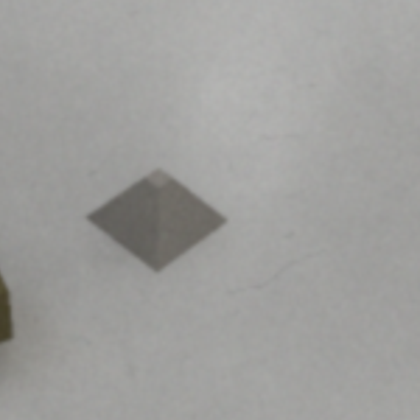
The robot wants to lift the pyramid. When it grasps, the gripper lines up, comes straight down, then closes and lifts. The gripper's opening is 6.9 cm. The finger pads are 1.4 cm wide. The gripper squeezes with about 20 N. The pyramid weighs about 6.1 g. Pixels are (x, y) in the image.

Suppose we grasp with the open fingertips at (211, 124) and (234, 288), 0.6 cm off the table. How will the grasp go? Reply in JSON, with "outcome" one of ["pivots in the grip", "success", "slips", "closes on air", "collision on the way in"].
{"outcome": "slips"}
